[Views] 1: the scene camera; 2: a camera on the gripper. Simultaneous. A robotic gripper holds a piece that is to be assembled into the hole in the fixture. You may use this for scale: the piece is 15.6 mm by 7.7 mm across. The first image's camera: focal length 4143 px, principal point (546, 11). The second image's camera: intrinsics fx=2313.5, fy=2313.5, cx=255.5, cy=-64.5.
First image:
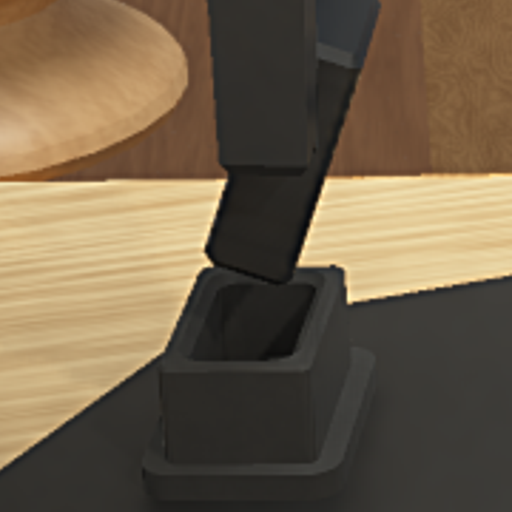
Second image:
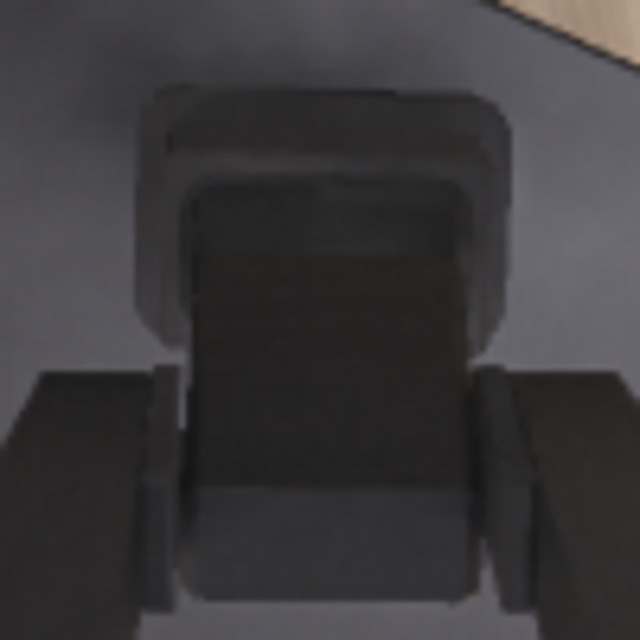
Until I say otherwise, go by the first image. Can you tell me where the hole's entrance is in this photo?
(252, 314)

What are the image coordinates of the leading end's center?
(256, 239)

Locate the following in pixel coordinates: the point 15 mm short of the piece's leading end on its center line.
(307, 83)

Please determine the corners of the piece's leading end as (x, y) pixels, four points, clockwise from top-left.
(234, 194), (300, 215), (279, 286), (210, 264)

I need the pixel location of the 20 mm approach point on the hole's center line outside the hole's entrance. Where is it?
(233, 92)

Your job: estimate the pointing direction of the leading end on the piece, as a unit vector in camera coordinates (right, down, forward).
[-0.31, 0.88, 0.37]

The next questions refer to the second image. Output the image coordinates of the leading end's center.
(328, 299)

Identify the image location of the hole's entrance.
(326, 255)

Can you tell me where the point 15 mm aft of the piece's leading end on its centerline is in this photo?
(330, 469)

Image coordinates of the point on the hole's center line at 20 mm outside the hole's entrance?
(337, 352)

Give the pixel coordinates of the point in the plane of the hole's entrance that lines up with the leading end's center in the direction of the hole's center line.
(325, 268)

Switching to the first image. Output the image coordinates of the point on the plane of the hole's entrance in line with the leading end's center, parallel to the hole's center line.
(262, 314)

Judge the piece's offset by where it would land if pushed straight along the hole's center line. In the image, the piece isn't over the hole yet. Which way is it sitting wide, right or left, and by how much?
Right, 0.8 mm

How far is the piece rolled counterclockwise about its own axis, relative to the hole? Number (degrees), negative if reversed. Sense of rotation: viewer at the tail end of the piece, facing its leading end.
2

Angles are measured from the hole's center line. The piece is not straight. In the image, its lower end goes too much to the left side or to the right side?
left

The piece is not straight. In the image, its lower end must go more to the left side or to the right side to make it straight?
right

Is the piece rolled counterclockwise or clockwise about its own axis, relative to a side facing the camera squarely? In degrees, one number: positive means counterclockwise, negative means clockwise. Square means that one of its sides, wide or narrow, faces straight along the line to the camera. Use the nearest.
0

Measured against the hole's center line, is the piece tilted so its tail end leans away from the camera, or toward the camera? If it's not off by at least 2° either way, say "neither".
toward

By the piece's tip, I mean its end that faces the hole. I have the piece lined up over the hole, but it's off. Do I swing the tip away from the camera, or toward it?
Toward the camera.
